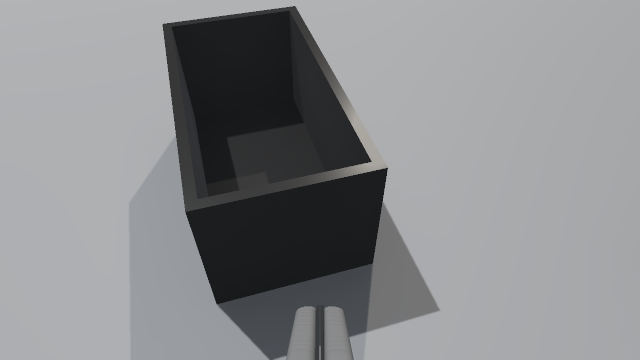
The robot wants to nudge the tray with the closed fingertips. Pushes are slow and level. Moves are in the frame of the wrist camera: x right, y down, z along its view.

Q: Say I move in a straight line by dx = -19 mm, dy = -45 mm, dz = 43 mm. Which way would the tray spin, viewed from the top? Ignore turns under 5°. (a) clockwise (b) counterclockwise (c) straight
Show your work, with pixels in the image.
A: The push goes from (320, 314) to (271, 167).
In the image, it goes mostly up.
The center of mass is at (262, 144). Projected to the push's height, it's at (259, 126).
The push's line passes through the center of mass.
Pushing up, through the center of mass, slides it with almost no turn.
Answer: c

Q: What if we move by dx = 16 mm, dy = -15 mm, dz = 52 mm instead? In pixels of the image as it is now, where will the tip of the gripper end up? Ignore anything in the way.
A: (357, 240)

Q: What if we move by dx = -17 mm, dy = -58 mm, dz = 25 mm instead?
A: (273, 130)

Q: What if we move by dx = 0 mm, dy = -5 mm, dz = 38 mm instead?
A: (320, 272)

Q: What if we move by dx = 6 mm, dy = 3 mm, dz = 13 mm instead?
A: (339, 312)

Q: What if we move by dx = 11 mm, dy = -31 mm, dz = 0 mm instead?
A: (357, 211)
